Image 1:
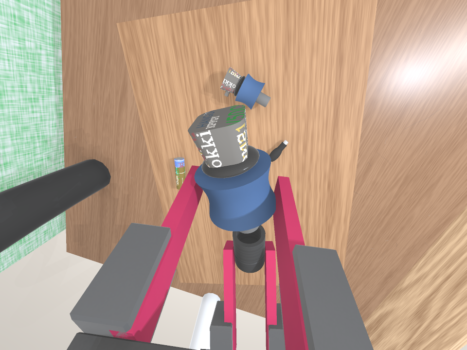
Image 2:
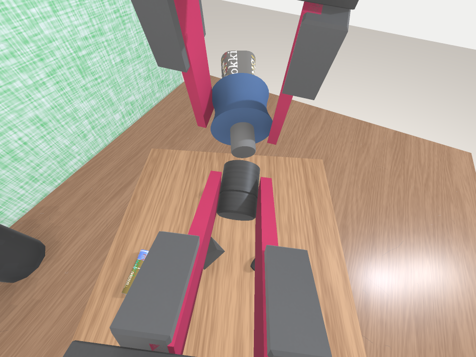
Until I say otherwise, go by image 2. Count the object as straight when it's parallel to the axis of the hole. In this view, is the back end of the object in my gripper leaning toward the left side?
Yes

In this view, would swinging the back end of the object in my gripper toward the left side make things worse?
Yes

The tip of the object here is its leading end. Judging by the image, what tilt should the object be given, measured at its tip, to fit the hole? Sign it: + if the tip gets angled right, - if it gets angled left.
-10°

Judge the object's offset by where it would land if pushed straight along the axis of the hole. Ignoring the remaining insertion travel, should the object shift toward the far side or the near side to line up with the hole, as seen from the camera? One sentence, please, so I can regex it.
It should shift toward the far side.

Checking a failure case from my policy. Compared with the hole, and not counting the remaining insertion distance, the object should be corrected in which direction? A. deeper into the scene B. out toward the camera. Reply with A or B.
A
